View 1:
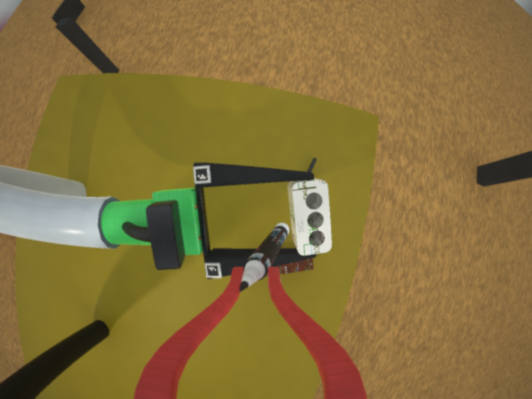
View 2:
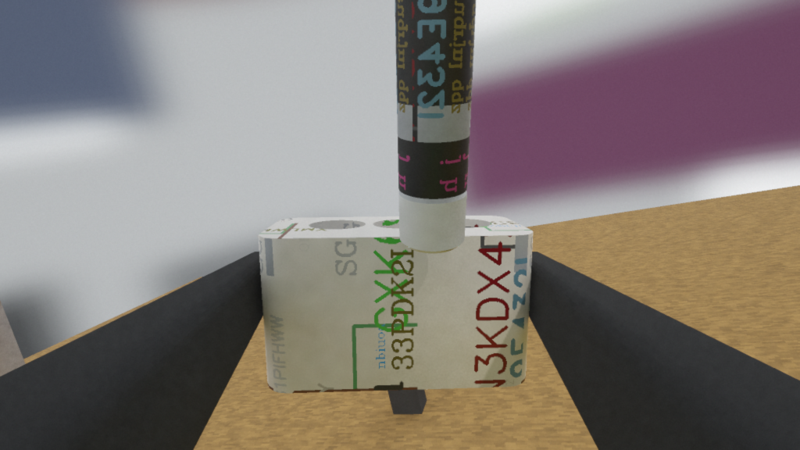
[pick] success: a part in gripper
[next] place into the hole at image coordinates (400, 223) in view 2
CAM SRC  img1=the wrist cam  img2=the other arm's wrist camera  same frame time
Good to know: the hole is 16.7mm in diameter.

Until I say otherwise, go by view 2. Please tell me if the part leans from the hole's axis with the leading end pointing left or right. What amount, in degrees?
0.4 degrees right

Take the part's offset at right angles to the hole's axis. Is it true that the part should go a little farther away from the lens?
Yes

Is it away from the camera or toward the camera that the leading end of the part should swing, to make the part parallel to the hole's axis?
toward

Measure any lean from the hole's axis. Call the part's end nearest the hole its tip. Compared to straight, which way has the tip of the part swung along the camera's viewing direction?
Away from the camera
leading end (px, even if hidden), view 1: (282, 229)
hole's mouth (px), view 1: (315, 220)
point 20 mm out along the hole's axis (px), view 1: (320, 224)
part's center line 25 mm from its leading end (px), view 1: (277, 236)
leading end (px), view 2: (431, 240)
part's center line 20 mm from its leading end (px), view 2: (433, 150)
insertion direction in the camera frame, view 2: [0.01, 0.98, 0.17]
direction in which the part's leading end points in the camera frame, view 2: [0.02, 0.91, 0.41]
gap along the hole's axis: 1.6 mm
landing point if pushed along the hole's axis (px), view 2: (431, 247)
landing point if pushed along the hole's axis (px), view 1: (281, 229)

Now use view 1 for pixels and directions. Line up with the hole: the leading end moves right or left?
right

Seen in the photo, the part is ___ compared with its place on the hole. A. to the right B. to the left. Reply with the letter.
B
